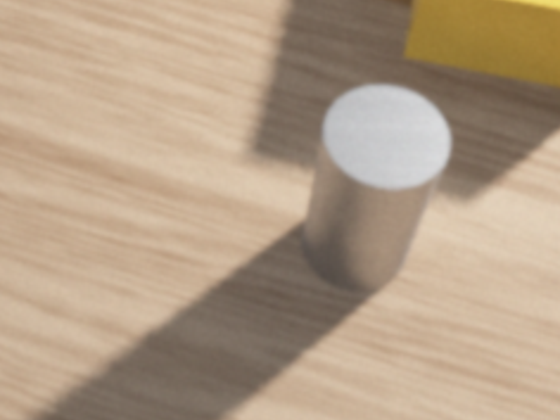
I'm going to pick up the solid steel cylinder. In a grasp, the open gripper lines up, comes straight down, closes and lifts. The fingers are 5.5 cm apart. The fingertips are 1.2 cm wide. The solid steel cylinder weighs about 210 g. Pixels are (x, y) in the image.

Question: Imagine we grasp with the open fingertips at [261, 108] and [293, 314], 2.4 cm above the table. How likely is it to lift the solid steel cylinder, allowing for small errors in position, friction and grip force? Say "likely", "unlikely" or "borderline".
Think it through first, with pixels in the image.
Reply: Way in: clear.
Between the pads: nothing. They close 0.2 cm to the side of it.
Answer: unlikely
